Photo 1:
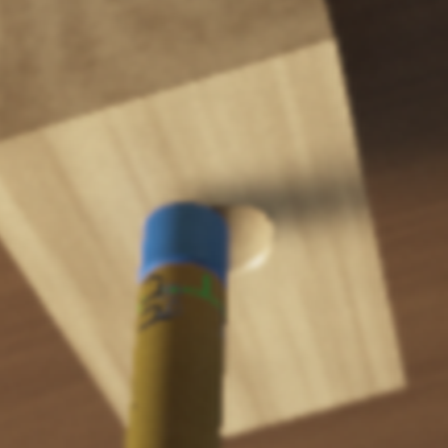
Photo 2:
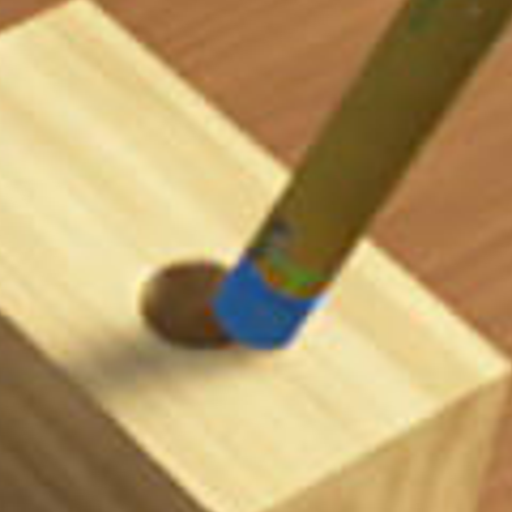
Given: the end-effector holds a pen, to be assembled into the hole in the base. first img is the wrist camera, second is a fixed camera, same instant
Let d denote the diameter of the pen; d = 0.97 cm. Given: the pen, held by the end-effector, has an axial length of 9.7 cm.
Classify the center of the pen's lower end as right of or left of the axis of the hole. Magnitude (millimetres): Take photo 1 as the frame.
2.8 mm left
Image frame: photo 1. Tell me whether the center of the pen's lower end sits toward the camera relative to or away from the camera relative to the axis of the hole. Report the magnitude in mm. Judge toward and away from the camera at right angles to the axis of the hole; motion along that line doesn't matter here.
5.8 mm toward
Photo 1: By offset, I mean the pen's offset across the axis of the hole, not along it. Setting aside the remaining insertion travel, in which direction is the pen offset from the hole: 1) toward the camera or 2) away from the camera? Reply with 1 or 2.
1
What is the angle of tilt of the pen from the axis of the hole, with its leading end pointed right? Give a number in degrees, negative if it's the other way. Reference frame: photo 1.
12
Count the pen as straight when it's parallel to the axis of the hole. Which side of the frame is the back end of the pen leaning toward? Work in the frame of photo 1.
Left
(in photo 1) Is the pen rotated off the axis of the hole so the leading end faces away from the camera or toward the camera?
Away
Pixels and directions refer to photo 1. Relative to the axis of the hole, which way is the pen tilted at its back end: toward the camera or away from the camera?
Toward
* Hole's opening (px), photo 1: (216, 245)
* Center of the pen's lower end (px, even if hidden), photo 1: (187, 228)
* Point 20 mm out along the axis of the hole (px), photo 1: (251, 397)
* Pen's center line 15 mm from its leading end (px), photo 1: (181, 333)
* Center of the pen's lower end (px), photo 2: (252, 320)
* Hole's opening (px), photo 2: (196, 302)
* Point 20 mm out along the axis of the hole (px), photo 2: (221, 166)
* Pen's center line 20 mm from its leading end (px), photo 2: (331, 200)
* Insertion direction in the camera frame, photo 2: [-0.04, 0.72, 0.69]
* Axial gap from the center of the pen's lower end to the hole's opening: 1.2 mm
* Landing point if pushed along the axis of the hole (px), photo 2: (250, 328)
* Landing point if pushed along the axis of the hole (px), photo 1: (185, 219)
